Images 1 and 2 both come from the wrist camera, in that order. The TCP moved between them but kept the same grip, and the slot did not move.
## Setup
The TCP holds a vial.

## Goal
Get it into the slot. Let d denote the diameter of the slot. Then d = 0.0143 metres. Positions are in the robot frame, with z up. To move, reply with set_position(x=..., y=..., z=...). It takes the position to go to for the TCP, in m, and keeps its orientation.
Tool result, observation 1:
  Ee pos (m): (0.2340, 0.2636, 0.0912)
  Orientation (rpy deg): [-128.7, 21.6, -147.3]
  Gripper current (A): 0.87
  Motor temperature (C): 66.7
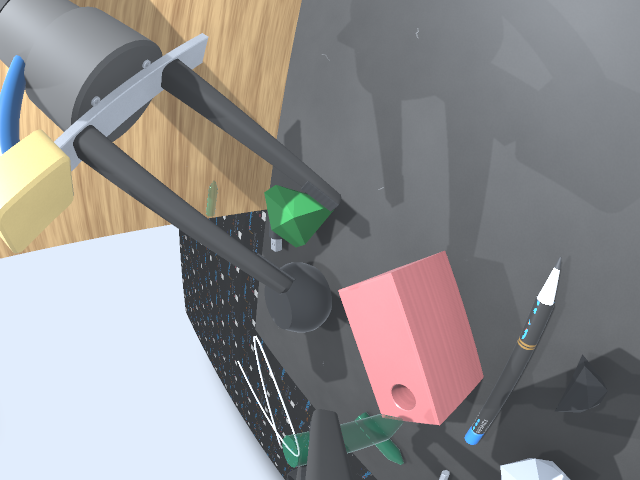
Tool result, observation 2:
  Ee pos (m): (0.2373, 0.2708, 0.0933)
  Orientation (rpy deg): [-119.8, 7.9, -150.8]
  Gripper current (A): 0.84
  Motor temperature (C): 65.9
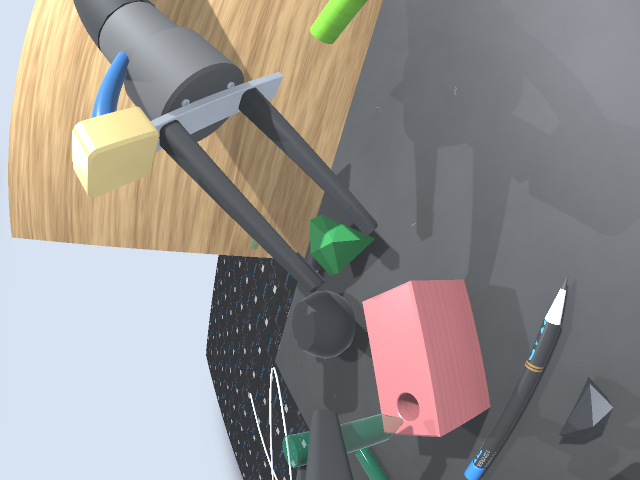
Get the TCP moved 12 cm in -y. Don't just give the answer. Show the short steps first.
Now at (0.2373, 0.2708, 0.0933)
Move by (0.0000, -0.1200, 0.0000)
x: 0.2373 + 0.0000 = 0.2373
y: 0.2708 - 0.1200 = 0.1508
z: 0.0933 + 0.0000 = 0.0933
=> set_position(x=0.2373, y=0.1508, z=0.0933)

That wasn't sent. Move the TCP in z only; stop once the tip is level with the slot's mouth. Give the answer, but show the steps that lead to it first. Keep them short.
Now at (0.2373, 0.2708, 0.0933)
Move by (0.0000, 0.0000, -0.0091)
x: 0.2373 + 0.0000 = 0.2373
y: 0.2708 + 0.0000 = 0.2708
z: 0.0933 - 0.0091 = 0.0842
=> set_position(x=0.2373, y=0.2708, z=0.0842)
